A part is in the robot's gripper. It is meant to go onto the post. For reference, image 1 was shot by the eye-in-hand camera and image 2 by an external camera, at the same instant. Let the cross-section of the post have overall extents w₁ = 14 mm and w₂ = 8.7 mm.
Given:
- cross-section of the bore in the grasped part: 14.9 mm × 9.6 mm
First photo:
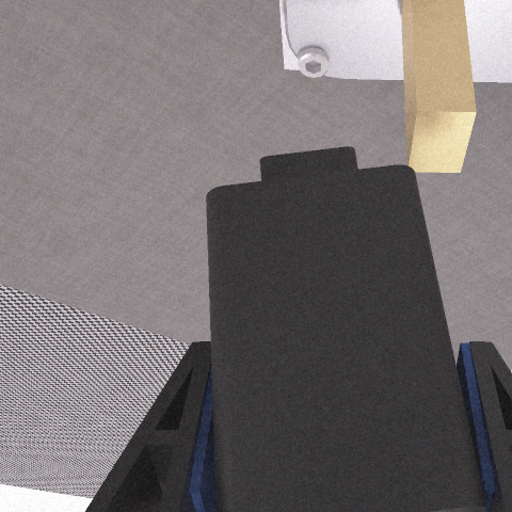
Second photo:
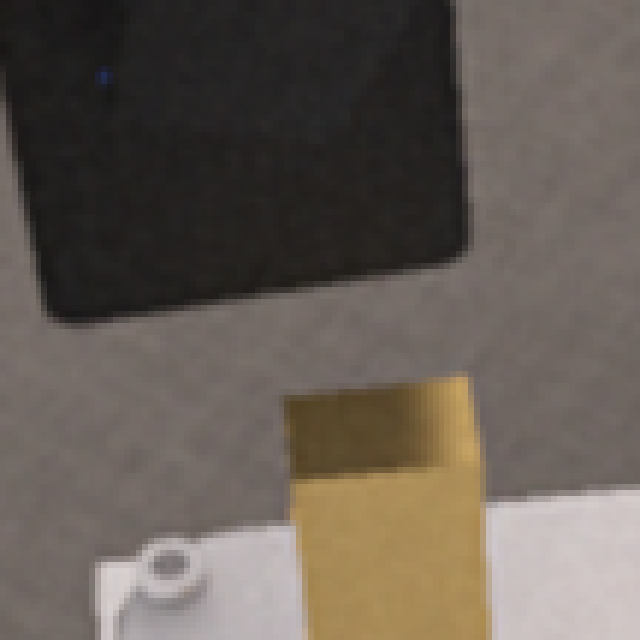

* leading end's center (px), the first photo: [311, 189]
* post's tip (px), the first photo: [440, 143]
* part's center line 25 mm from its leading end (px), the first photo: [328, 326]
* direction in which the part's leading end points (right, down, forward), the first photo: [-0.12, -0.88, 0.47]
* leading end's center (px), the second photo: [245, 226]
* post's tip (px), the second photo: [380, 428]
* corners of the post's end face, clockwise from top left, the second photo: [282, 396], [466, 376], [481, 462], [292, 481]
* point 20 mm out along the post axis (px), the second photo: [364, 227]
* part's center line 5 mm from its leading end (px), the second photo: [239, 185]
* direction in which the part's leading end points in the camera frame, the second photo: [0.12, 0.75, 0.65]
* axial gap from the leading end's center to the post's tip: 2.9 mm
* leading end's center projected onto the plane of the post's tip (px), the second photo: [248, 254]
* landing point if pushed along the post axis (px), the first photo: [312, 175]
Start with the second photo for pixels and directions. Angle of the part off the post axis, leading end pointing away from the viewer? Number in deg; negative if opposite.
8
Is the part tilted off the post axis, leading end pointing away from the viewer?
yes
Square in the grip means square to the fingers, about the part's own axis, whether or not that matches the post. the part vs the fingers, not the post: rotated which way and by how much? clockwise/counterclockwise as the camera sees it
counterclockwise, 2°
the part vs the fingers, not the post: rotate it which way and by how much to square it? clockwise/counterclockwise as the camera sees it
clockwise, 2°
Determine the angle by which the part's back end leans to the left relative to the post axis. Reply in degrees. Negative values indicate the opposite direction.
1
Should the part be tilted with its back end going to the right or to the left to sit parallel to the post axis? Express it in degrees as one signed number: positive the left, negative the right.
-1
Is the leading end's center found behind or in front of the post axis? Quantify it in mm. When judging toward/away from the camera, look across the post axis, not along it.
19.8 mm behind
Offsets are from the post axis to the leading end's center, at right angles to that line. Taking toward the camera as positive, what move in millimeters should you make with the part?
19.8 mm
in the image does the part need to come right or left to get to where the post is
right
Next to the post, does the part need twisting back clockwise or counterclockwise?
clockwise
